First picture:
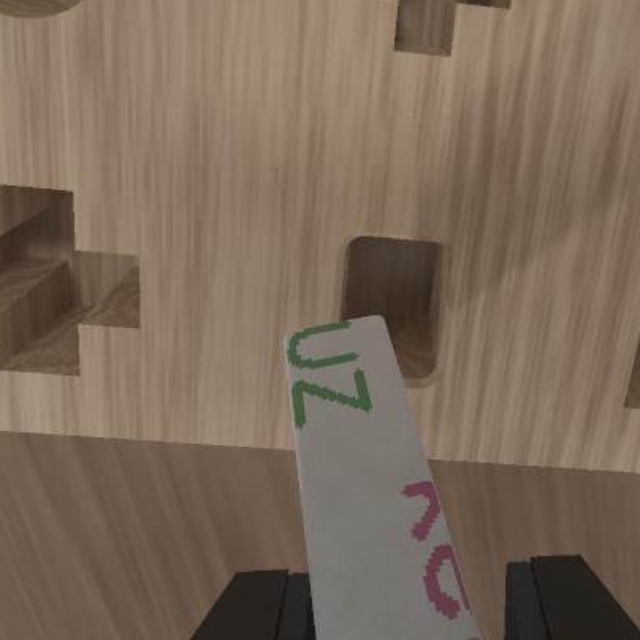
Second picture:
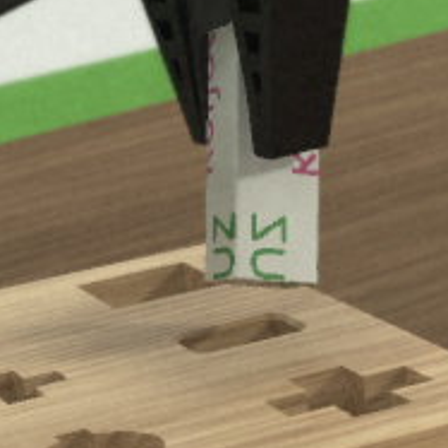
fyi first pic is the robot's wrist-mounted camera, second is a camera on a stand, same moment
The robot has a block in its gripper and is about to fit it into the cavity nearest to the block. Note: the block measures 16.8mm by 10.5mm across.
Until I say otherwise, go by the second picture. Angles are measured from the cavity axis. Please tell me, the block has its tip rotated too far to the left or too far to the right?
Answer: Too far to the left.

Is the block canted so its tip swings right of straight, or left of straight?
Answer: Left
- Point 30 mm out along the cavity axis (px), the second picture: (217, 161)
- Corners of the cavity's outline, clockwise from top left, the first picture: (346, 236), (454, 246), (435, 384), (333, 377)
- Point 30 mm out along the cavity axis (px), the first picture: (391, 517)

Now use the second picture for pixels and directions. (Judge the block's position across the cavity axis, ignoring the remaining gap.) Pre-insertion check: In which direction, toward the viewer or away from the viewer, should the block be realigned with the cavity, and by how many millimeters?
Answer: Away from the viewer, 4.4 mm
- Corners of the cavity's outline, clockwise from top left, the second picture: (173, 336), (275, 312), (306, 328), (201, 353)
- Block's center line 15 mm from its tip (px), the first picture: (364, 510)
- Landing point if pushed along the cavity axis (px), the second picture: (267, 336)
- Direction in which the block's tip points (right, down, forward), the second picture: [-0.01, 1.00, -0.07]

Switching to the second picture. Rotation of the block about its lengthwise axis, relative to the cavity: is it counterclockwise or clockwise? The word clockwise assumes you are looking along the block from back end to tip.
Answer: Counterclockwise

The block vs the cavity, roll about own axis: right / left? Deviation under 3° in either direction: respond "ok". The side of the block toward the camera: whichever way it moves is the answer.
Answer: Right

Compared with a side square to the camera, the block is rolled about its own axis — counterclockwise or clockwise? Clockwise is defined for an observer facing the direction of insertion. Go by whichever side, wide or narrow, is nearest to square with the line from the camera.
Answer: Counterclockwise
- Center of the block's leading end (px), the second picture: (261, 283)
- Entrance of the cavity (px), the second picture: (239, 332)

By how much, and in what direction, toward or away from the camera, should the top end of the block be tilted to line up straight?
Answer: 20° toward the camera
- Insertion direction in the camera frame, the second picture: [0.11, 0.95, 0.28]
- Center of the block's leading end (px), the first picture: (337, 374)
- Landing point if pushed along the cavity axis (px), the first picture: (344, 329)
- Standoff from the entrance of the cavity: 9.2 mm

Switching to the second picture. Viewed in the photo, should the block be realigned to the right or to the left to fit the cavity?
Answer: Left

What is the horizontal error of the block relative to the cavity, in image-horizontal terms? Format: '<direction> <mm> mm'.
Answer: right 4.7 mm
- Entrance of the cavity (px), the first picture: (392, 313)
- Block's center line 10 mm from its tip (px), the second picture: (261, 224)
